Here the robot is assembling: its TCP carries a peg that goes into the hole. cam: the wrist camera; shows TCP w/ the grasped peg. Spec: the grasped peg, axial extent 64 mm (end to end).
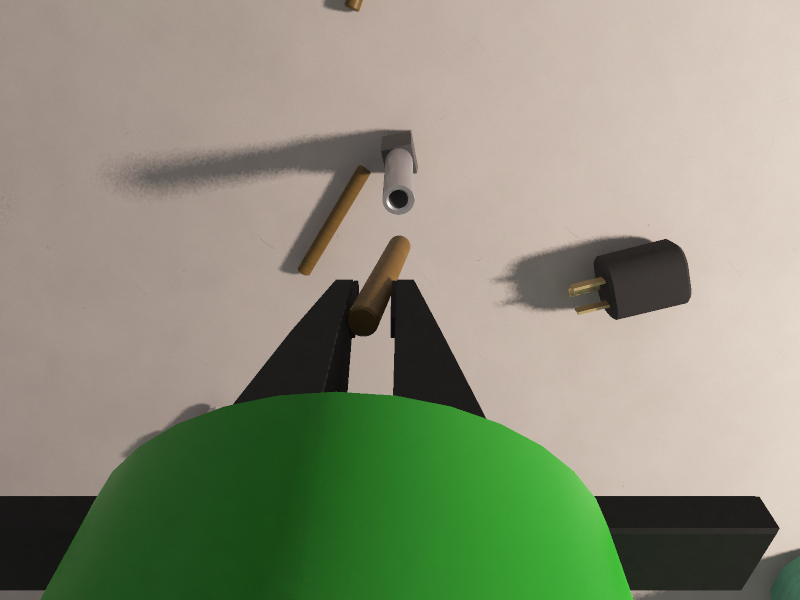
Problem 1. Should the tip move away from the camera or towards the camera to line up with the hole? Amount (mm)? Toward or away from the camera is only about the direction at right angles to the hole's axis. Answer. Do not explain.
0.0 mm

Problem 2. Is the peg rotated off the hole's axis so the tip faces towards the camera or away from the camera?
away

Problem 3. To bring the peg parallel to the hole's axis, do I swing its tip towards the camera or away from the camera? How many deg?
towards, 12.7°

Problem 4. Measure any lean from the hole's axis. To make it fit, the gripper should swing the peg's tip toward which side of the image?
Left

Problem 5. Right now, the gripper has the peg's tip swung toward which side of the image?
Right

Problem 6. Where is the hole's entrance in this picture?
(398, 200)

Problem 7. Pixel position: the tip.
(399, 245)

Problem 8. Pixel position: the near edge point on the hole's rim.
(398, 190)

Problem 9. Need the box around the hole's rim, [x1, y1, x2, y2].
[388, 190, 408, 209]

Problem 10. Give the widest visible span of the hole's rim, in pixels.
20 px

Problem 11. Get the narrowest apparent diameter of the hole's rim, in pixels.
18 px

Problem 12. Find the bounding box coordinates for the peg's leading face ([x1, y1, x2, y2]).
[390, 236, 408, 254]

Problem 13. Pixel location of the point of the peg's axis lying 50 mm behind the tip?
(372, 300)

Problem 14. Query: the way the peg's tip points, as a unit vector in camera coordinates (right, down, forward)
[0.12, -0.34, 0.93]

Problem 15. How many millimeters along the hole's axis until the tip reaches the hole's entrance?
37.3 mm

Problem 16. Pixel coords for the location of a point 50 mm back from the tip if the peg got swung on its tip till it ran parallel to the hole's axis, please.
(398, 340)

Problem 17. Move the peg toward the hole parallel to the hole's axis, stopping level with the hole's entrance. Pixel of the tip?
(400, 200)
